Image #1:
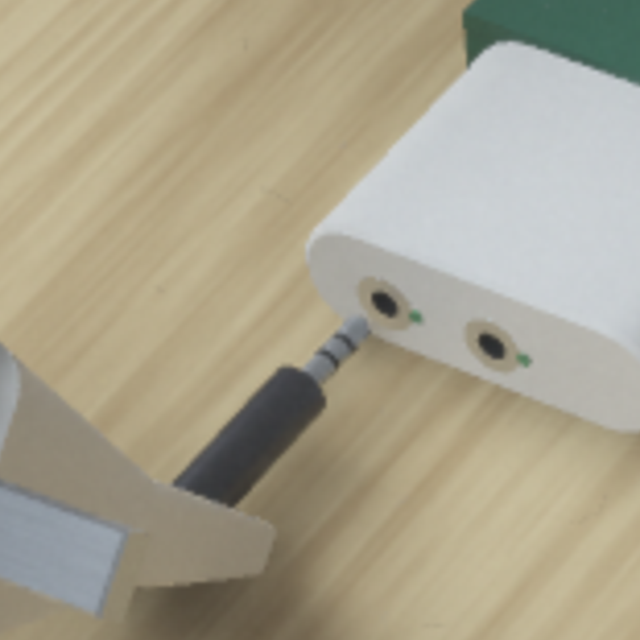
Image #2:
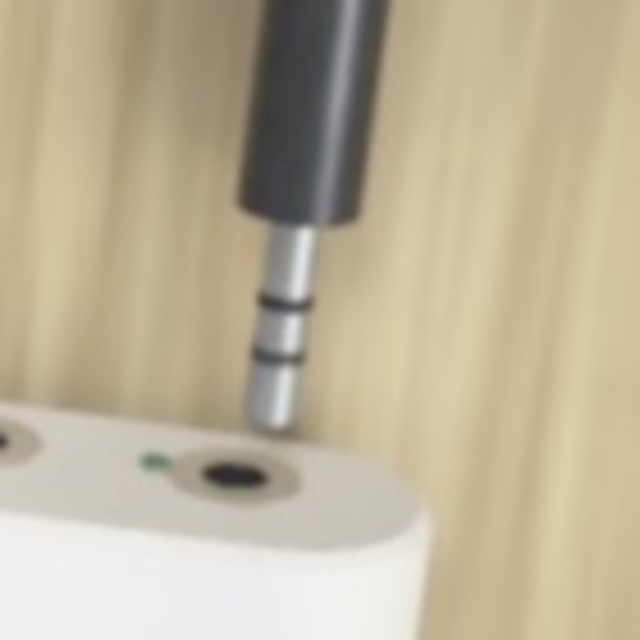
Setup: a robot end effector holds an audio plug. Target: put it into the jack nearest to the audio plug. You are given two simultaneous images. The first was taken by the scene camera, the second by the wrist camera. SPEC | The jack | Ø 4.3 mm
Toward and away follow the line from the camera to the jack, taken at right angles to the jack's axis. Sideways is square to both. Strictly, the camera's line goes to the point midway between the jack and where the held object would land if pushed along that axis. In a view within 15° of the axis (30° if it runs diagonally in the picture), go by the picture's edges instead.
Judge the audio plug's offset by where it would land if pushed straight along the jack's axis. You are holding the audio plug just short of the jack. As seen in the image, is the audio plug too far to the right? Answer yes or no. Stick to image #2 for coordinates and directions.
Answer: Yes
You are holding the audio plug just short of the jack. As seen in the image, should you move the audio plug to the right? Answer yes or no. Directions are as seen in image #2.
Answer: No
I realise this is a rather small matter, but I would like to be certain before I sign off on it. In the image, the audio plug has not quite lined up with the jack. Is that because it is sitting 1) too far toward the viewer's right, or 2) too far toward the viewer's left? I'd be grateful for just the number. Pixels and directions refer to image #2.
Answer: 1
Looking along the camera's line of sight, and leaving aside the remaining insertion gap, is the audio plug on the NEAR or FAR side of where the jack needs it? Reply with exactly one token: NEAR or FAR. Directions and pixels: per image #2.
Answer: FAR
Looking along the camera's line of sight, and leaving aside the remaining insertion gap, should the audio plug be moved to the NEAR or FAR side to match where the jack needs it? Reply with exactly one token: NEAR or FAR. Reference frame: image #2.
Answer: NEAR
